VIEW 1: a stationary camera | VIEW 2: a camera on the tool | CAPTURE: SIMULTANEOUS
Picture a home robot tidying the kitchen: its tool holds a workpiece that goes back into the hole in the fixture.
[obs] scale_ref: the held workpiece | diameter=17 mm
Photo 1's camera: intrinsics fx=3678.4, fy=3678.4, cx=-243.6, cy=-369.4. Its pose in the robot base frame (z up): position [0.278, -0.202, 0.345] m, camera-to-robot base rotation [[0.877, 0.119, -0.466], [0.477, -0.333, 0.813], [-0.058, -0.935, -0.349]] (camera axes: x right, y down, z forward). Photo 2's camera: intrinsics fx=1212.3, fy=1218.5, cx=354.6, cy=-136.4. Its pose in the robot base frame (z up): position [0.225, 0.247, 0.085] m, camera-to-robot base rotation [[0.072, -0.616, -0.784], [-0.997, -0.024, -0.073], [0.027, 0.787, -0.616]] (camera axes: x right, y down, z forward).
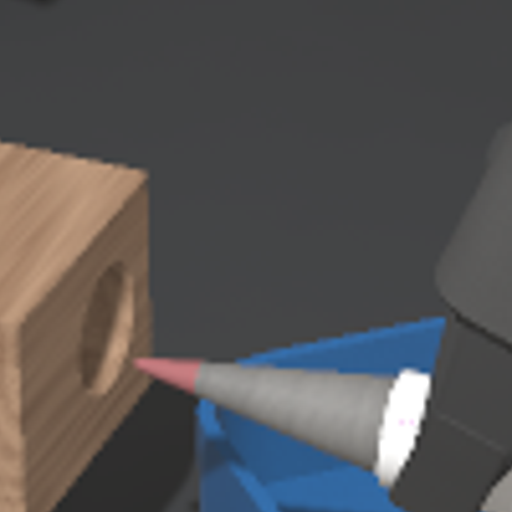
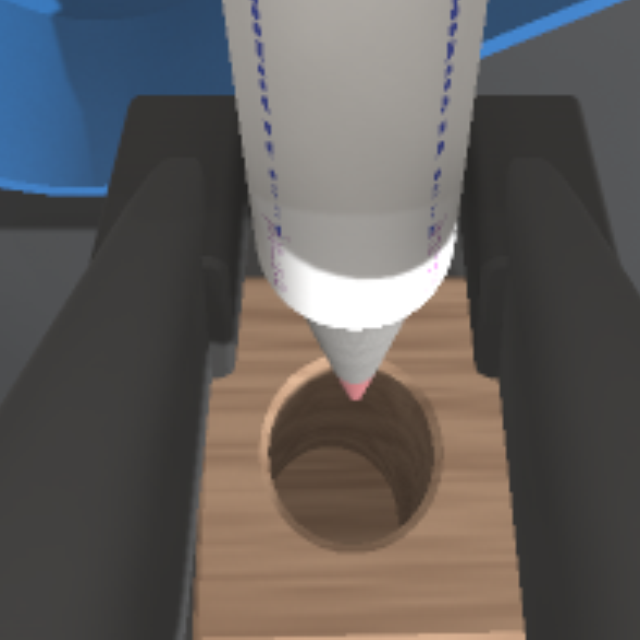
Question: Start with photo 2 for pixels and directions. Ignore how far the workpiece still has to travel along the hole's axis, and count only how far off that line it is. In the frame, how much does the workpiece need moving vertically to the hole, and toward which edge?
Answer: 4.7 mm, toward the bottom edge
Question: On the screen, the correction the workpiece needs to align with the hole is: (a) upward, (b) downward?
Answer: (b) downward
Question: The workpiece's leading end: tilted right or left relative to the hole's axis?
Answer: right
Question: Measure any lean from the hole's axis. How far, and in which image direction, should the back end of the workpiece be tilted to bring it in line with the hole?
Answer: 4.1° to the right
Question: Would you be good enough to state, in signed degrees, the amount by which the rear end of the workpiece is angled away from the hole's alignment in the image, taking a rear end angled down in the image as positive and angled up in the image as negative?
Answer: -4.0°
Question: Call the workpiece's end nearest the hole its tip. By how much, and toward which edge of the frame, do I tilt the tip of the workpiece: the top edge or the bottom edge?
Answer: 4.0° toward the top edge
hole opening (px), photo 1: (107,328)
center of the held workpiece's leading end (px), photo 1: (137,363)
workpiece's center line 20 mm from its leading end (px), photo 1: (266,395)
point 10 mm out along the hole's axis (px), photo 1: (169,342)
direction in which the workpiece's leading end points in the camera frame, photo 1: [-0.91, -0.16, 0.38]
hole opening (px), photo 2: (352,448)
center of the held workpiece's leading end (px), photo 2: (355,391)
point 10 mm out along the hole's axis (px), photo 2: (358,425)
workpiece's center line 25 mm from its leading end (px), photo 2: (355,298)
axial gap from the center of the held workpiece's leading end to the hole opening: 4.7 mm
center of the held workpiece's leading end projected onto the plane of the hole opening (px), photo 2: (352,403)
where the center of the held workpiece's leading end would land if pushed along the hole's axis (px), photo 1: (107,356)
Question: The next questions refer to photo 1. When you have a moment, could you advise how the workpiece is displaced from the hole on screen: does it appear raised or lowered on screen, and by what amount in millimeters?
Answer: Lowered, 3.9 mm
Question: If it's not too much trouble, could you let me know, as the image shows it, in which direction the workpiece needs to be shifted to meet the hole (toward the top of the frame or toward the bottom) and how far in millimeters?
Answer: Toward the top of the frame, 3.9 mm
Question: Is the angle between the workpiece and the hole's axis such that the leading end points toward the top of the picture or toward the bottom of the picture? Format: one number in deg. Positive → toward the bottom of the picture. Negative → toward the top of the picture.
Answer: -1.2
